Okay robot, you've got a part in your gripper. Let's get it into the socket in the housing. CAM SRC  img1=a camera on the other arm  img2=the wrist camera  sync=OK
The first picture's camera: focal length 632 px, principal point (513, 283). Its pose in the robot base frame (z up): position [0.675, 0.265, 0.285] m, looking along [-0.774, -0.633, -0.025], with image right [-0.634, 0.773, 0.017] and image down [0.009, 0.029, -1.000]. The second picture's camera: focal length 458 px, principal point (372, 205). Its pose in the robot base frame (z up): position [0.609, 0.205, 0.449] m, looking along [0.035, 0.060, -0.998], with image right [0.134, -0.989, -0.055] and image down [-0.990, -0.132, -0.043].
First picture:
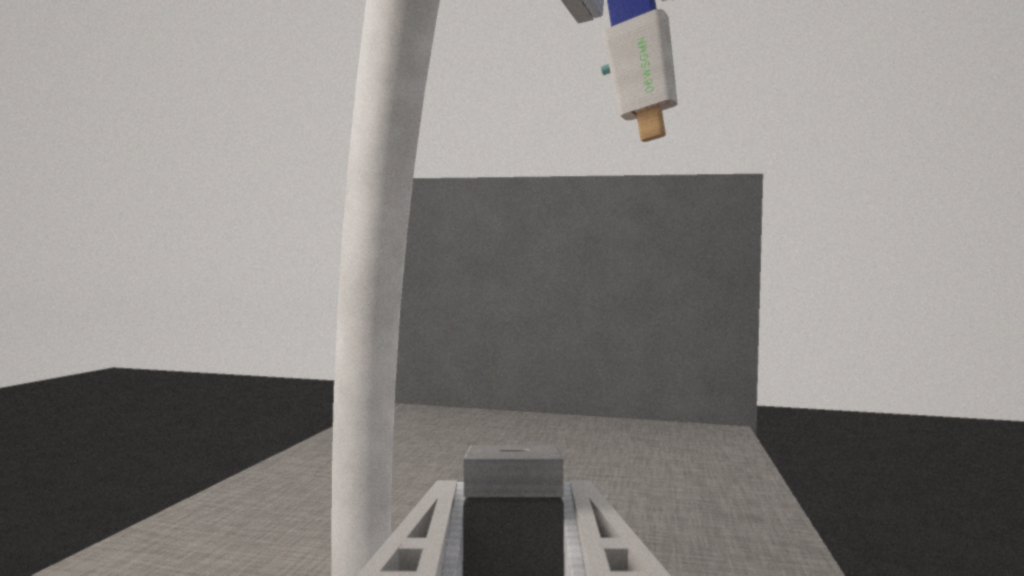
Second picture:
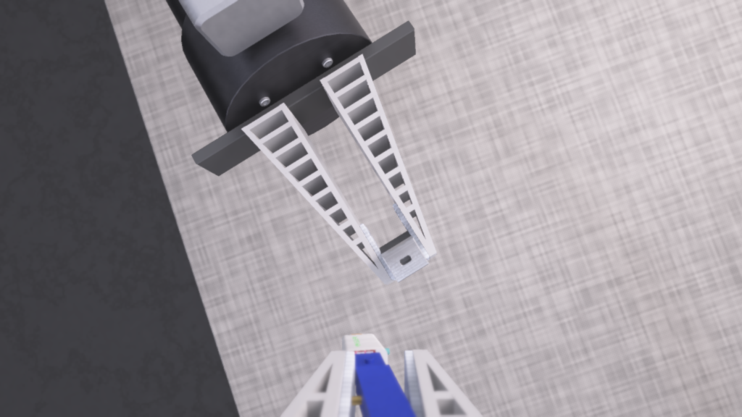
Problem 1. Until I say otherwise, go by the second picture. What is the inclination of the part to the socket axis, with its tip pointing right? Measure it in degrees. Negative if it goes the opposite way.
-6
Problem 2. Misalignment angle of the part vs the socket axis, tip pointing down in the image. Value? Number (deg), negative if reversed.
4
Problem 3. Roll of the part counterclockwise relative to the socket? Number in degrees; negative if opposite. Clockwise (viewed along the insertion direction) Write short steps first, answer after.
Across its tip, its midline runs from (349, 337) to (363, 336)
Matched to the socket, that would run from (350, 341) to (362, 333)
So it's rolled about 31° clockwise
So: -31
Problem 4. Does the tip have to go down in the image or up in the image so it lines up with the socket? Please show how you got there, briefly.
Tip at (356, 337), socket at (405, 260)
Gap along the axis ≈ 53.6 mm
Pushed straight in, it lands at (356, 291)
Its miss has a component of 30.9 px down in the image
Scale that way ≈ 2.34 px/mm
Offset = 30.9 / 2.34 = 13.2 mm
So: up
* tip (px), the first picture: (653, 138)
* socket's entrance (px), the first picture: (513, 450)
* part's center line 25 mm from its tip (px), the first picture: (631, 5)
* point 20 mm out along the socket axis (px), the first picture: (513, 329)
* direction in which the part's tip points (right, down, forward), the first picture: [0.13, 0.98, -0.12]
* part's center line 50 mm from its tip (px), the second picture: (384, 409)
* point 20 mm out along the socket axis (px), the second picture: (411, 270)
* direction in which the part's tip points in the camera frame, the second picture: [-0.14, 0.00, 0.99]
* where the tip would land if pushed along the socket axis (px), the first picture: (661, 449)
